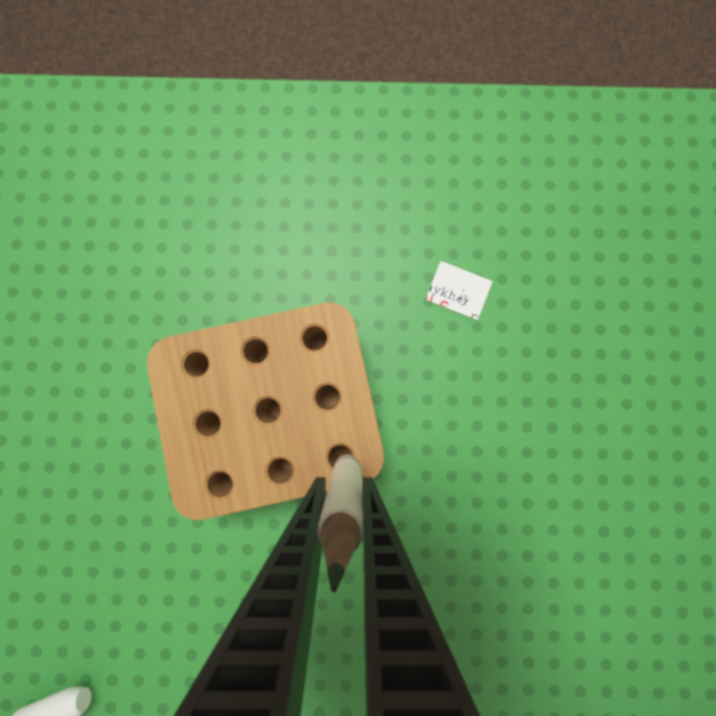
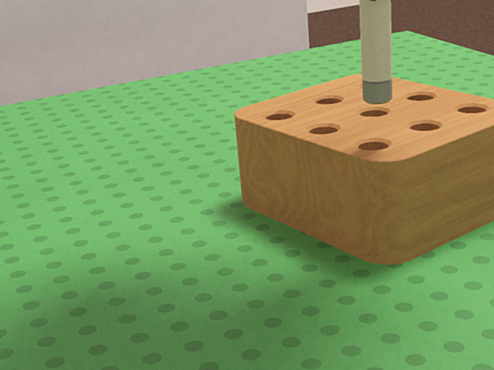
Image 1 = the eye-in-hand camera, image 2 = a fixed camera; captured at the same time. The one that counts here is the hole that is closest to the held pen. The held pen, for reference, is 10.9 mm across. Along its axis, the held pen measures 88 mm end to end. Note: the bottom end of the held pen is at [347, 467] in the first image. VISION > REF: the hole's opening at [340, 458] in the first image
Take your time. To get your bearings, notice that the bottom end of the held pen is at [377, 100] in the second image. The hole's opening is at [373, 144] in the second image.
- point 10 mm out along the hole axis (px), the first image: [339, 463]
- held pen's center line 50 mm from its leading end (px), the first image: [342, 510]
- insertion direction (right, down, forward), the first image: [0.00, 0.06, 1.00]
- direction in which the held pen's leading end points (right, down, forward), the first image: [0.00, 0.06, 1.00]
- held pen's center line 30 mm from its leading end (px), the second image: [375, 19]
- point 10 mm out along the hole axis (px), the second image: [372, 118]
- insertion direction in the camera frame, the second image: [0.08, 0.92, 0.38]
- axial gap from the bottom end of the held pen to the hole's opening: 0.0179 m
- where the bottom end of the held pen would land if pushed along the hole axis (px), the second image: [378, 146]
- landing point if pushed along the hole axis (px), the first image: [348, 458]
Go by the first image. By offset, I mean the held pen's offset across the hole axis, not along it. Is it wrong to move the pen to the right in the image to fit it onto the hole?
Yes
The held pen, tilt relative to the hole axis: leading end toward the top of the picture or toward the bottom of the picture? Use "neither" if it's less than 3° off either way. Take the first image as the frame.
neither
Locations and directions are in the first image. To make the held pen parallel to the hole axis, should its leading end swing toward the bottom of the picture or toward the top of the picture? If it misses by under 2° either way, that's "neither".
neither
